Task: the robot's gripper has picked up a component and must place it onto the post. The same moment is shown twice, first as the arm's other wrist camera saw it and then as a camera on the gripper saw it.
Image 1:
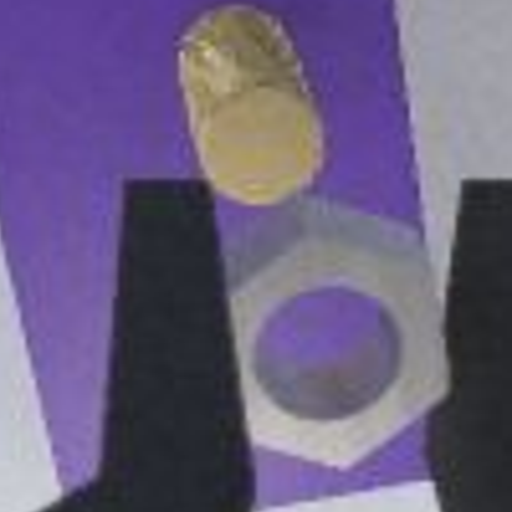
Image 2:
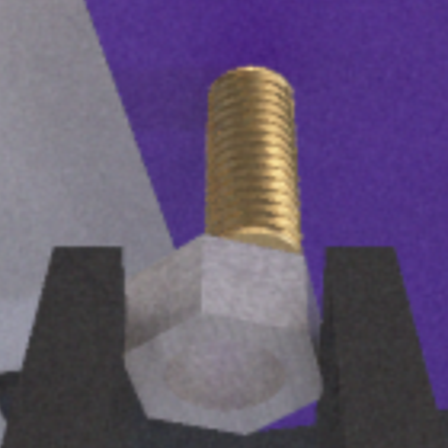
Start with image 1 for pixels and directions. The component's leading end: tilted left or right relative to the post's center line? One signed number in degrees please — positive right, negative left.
0.0
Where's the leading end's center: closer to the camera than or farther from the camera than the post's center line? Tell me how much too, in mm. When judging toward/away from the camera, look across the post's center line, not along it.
farther, 7.0 mm
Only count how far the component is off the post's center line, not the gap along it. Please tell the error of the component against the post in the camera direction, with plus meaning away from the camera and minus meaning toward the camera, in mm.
+7.0 mm
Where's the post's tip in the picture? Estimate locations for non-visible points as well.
(262, 147)
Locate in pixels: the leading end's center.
(311, 304)
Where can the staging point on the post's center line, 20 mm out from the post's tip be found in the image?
(303, 277)
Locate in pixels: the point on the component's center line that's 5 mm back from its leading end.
(323, 341)
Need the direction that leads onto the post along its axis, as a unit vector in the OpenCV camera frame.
[0.00, -0.44, 0.90]
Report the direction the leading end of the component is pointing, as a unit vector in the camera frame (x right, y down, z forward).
[0.00, -0.44, 0.90]
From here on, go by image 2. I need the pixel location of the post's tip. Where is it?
(253, 261)
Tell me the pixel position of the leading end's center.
(225, 296)
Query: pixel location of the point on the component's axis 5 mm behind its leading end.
(225, 354)
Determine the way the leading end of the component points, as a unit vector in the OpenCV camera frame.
[0.00, -0.68, 0.74]
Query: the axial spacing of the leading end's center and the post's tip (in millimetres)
8.6 mm
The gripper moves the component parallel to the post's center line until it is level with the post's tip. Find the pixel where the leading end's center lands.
(225, 206)
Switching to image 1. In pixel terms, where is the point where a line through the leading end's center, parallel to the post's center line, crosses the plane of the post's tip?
(293, 247)
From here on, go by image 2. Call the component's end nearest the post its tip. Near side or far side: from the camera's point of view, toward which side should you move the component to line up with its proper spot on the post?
Far side
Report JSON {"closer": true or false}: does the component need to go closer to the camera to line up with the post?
{"closer": false}
